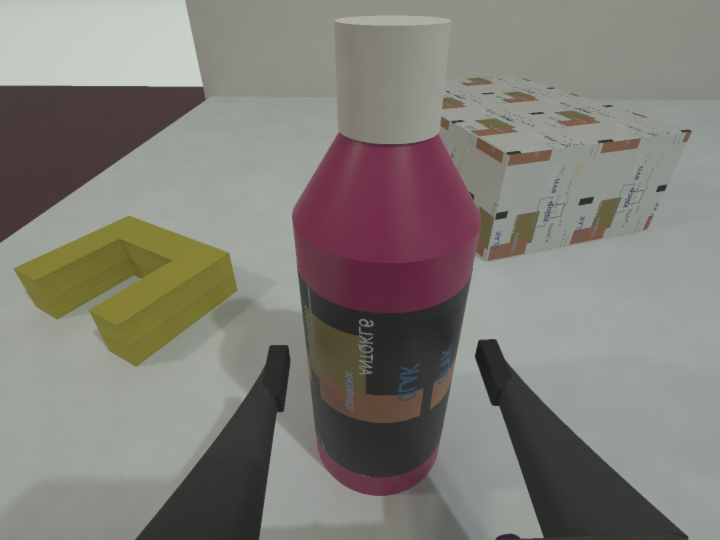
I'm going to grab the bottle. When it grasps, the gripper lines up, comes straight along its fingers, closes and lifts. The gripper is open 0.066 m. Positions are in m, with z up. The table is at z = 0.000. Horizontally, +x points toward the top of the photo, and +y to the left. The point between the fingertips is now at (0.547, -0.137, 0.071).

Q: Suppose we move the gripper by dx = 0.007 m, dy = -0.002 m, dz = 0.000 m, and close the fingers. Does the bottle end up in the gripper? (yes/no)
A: yes

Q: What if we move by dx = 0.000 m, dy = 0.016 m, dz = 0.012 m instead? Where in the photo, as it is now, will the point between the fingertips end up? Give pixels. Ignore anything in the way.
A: (336, 325)

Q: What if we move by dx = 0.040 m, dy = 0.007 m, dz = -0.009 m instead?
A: (363, 298)

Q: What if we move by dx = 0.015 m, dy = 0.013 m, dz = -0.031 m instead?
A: (348, 374)
